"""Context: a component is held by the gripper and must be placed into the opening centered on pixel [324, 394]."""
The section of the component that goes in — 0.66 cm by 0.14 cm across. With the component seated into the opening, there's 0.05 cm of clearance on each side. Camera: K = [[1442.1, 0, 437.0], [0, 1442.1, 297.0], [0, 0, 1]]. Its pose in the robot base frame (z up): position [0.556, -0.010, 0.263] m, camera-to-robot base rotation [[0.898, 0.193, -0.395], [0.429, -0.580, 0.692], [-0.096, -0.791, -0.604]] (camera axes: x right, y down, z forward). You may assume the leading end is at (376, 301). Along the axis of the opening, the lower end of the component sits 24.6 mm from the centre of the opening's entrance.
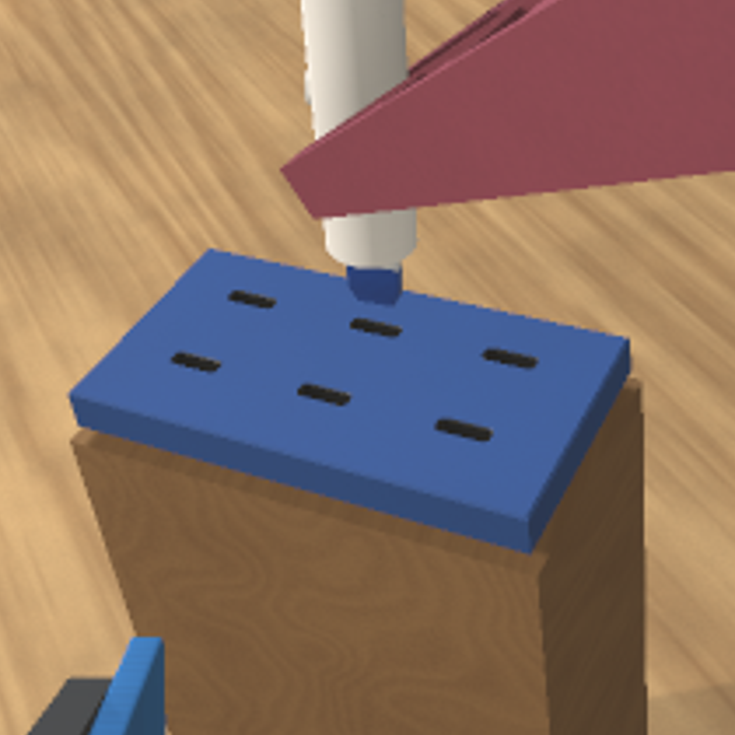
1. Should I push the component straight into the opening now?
Not yet. Tilt the component's back end 3 degrees left, pivoting on its leading end. Turn it 6 degrees clockwise, as seen from its back end. Shift the component 8.5 mm left and 14.0 mm away from the camera. Then push it straight in.
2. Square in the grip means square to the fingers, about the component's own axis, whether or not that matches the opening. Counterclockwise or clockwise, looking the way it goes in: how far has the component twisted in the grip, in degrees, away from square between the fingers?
counterclockwise, 12 degrees
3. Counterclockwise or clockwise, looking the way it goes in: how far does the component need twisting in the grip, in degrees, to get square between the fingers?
clockwise, 12 degrees
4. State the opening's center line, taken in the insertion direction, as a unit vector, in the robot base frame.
[0.00, 0.00, -1.00]
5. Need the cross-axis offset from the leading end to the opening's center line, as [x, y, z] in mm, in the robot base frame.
[-14.9, 6.7, 0.0]
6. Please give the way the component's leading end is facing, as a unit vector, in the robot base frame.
[-0.05, -0.03, -1.00]
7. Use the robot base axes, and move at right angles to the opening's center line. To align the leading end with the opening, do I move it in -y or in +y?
+y
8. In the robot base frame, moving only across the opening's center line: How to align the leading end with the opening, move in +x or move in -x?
-x
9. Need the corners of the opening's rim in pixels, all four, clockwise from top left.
(304, 383), (352, 395), (344, 405), (296, 393)
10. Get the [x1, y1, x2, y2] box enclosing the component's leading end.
[356, 295, 396, 307]
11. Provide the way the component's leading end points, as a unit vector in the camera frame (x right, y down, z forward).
[0.04, 0.80, 0.61]
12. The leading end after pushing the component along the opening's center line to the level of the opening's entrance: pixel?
(399, 452)
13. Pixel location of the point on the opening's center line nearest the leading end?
(296, 246)
